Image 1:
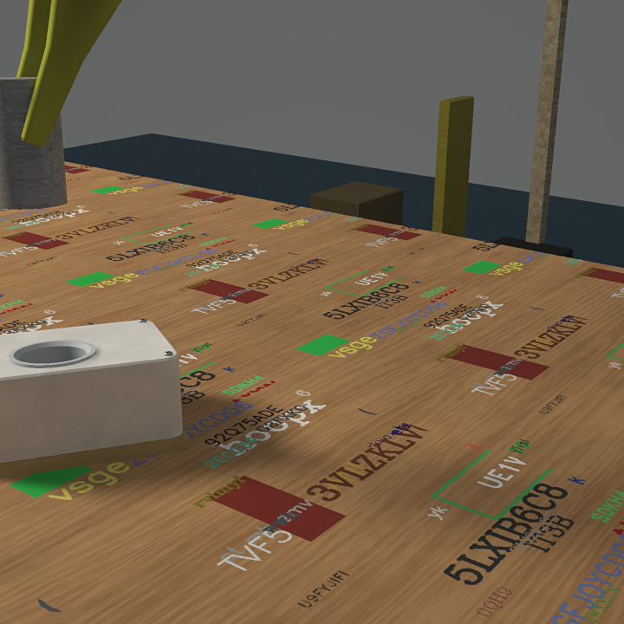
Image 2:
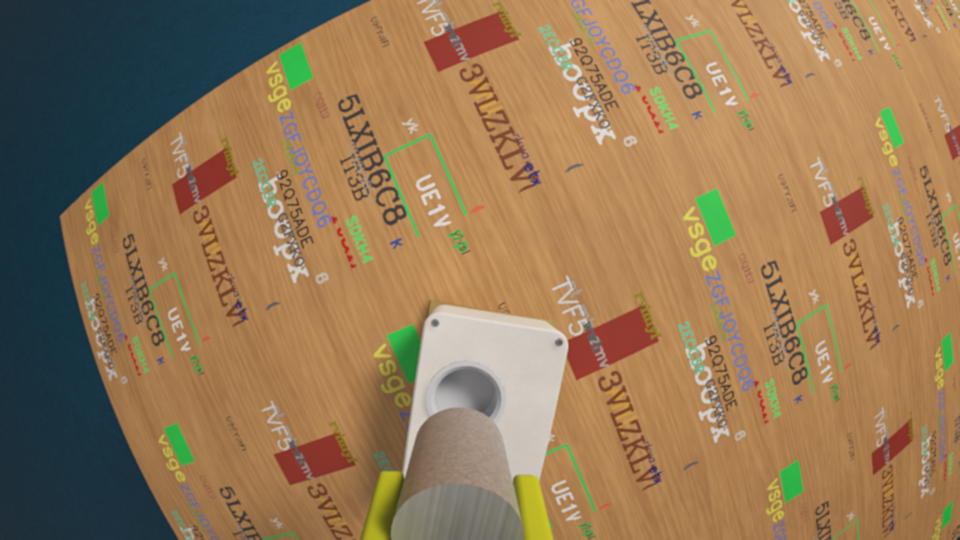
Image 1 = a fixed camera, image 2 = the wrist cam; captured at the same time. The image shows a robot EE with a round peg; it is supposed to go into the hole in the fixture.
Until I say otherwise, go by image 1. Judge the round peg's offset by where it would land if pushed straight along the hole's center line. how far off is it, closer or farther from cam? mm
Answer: closer, 3.6 mm
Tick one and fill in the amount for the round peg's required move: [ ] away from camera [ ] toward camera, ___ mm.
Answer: Away from camera, 3.6 mm
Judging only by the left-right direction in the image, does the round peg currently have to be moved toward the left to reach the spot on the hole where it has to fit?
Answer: No
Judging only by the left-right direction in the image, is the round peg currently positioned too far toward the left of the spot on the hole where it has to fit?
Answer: Yes
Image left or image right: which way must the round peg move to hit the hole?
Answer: Image right
